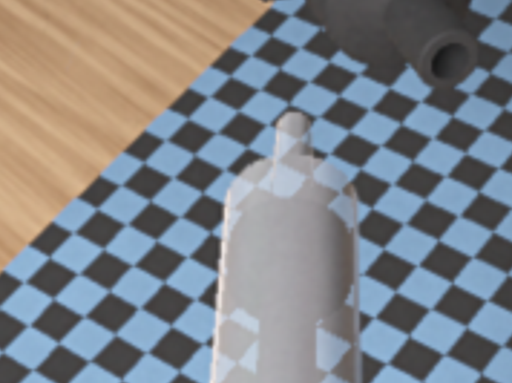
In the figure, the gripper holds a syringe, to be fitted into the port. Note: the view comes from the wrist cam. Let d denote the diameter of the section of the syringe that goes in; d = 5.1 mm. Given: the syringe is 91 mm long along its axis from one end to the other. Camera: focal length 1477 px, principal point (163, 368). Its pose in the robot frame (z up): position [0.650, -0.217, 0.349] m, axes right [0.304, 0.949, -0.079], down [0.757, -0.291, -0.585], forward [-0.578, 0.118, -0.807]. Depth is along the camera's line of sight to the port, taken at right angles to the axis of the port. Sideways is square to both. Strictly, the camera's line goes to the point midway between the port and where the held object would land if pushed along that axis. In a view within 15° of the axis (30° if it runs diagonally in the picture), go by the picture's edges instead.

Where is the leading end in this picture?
(294, 125)
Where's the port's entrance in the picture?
(450, 61)
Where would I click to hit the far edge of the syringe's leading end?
(302, 137)
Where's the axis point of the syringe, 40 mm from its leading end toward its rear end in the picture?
(286, 356)
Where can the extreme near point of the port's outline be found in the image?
(441, 47)
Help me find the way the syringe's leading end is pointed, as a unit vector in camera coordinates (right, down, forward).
[0.08, -0.71, 0.70]
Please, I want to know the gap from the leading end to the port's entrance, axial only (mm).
12.8 mm
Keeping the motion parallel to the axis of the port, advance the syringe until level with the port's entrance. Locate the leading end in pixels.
(265, 74)
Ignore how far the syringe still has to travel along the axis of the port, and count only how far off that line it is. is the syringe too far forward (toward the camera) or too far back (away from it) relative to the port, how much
too far forward, 15.3 mm
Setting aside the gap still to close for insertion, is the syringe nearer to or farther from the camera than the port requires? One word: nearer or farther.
nearer
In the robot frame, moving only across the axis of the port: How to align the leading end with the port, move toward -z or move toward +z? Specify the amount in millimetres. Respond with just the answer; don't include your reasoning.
-z, 4.7 mm
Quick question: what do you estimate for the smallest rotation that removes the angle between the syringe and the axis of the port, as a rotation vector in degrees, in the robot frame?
[-4, -2, 18]
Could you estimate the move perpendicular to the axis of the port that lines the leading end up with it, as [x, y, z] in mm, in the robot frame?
[2.4, 25.1, -4.7]
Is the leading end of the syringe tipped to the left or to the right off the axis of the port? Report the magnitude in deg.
Right, 18 deg
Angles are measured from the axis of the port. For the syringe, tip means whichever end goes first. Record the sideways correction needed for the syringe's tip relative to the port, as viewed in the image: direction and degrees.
Left, 18°
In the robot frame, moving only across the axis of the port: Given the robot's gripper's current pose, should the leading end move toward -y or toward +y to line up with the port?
+y
